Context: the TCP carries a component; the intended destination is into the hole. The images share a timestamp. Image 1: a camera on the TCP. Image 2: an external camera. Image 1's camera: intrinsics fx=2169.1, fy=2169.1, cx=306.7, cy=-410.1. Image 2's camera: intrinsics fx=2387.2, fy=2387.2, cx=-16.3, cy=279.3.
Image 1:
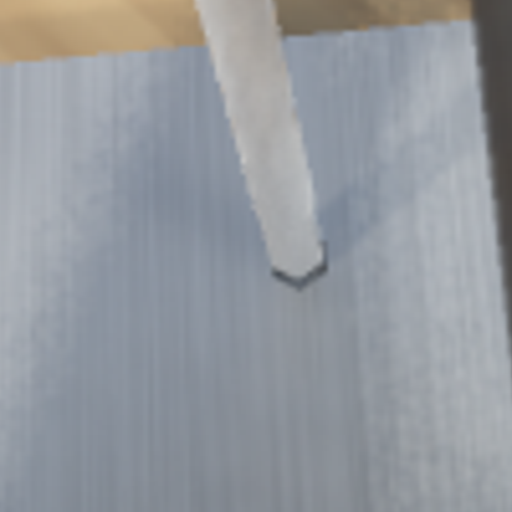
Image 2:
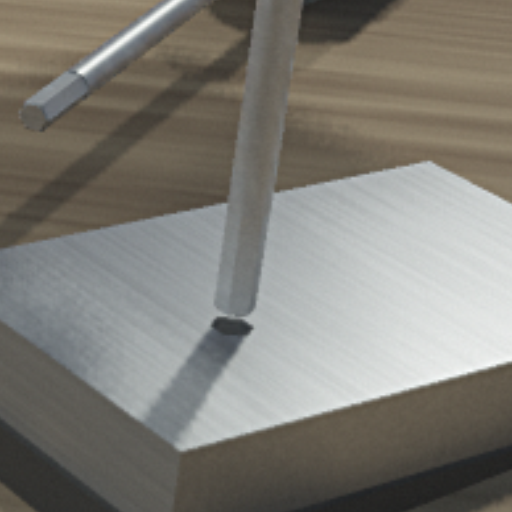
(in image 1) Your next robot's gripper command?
It's lined up and straight, so push it straight in.
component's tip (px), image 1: (296,251)
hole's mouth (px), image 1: (298,259)
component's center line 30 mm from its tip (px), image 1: (253,76)
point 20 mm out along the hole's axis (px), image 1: (272,152)
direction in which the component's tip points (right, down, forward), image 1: [0.08, 0.58, 0.81]
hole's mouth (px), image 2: (232,326)
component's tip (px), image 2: (234,309)
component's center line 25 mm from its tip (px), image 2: (272,52)
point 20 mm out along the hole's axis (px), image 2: (261,124)
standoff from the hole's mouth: 1.8 mm
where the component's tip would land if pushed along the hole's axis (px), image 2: (231,326)
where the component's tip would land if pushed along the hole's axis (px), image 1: (298,260)
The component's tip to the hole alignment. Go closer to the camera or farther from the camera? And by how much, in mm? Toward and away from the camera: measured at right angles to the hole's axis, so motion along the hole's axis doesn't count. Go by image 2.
0.0 mm
